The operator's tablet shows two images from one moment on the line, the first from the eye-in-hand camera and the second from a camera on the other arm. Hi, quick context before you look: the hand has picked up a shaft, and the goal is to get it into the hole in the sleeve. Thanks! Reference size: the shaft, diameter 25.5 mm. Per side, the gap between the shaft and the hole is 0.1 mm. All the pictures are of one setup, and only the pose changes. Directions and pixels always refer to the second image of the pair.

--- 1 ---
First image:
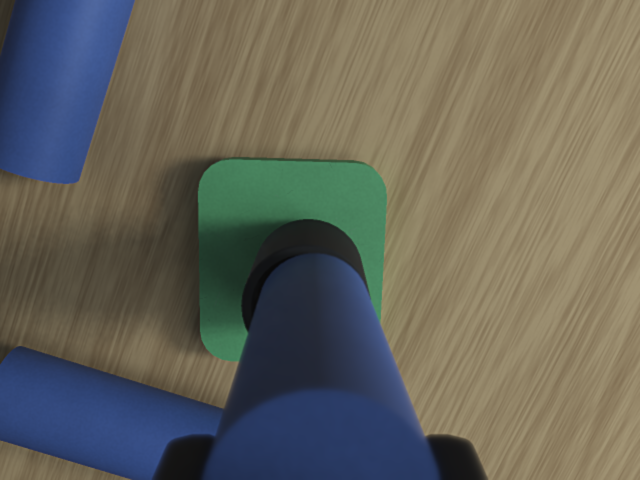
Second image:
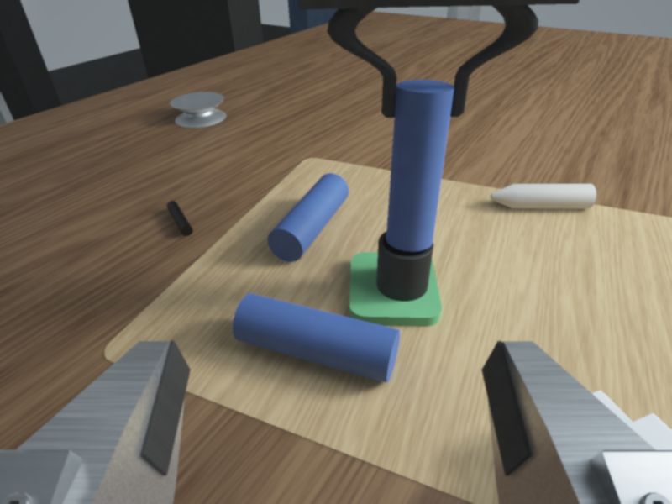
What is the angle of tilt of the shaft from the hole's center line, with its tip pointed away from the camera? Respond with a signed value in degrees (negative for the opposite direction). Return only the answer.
-4
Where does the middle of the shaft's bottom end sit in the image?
[409, 238]
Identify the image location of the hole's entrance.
[405, 242]

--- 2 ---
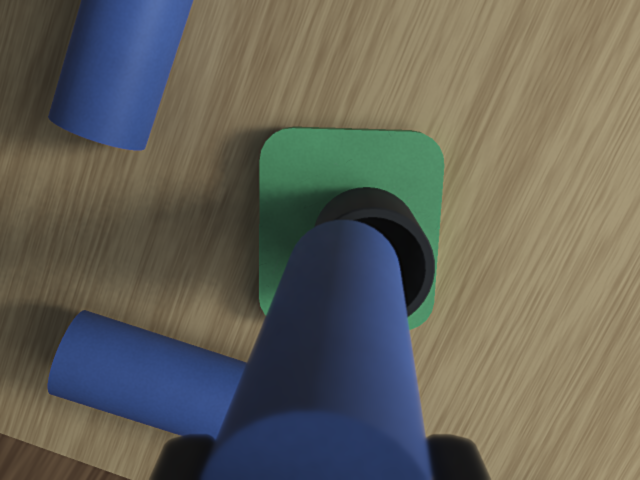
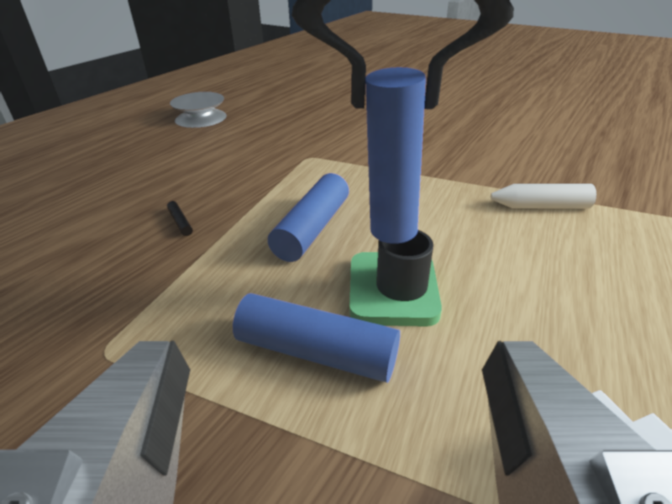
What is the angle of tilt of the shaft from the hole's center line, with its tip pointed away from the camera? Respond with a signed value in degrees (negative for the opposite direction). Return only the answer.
2
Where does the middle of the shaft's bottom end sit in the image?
[393, 228]
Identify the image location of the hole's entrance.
[405, 242]

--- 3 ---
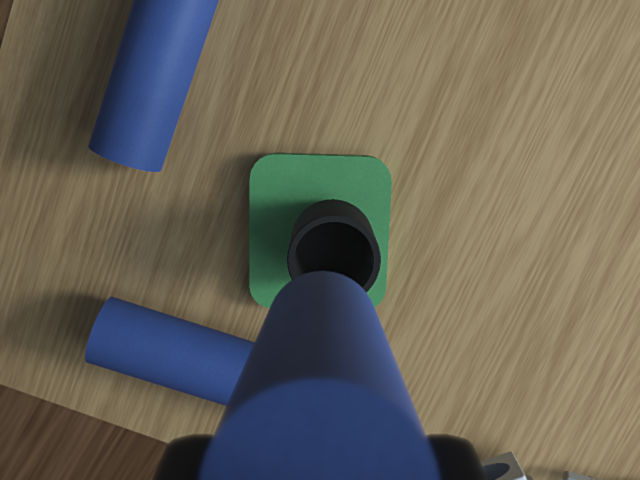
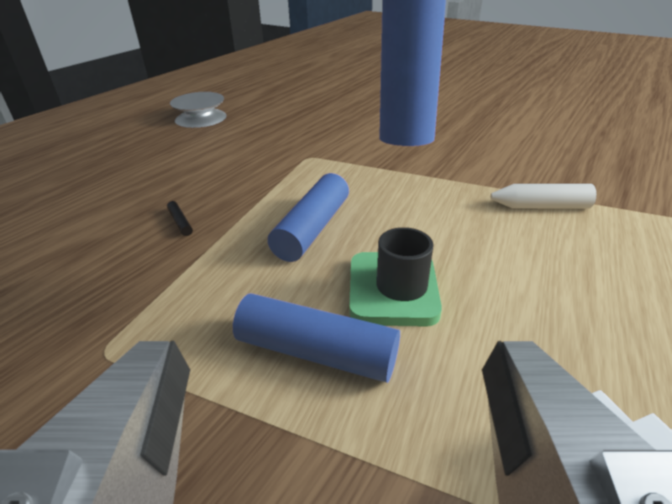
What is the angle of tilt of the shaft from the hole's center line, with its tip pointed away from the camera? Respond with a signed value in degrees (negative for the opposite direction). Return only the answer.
-8
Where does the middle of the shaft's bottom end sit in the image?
[406, 138]
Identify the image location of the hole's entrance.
[405, 242]

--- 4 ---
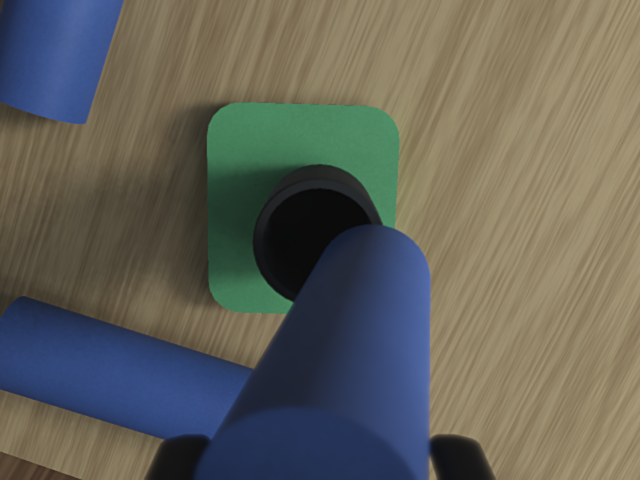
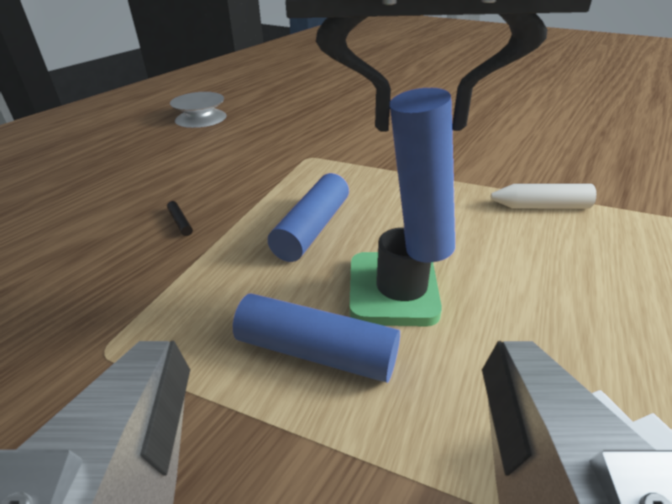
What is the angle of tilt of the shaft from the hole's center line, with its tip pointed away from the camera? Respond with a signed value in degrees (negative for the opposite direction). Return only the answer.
4
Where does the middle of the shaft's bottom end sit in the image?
[430, 246]
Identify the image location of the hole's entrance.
[405, 242]

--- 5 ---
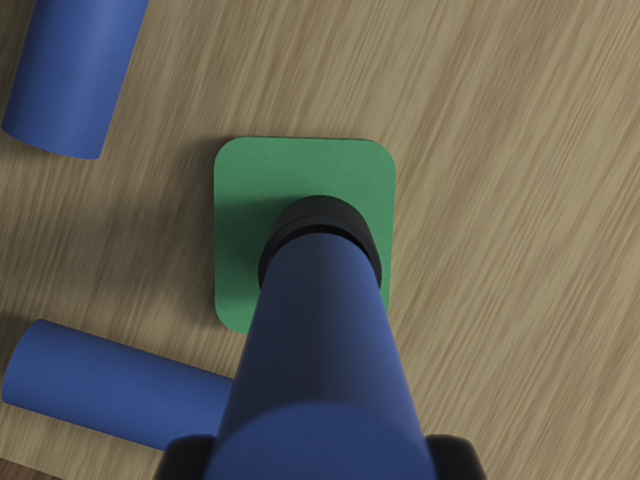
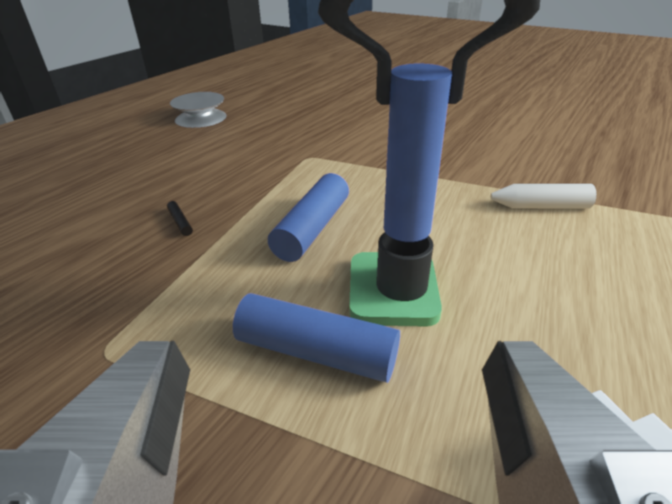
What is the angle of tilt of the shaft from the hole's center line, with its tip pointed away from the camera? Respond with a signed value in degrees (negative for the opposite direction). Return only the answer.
0
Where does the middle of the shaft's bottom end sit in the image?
[407, 227]
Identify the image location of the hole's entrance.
[405, 242]
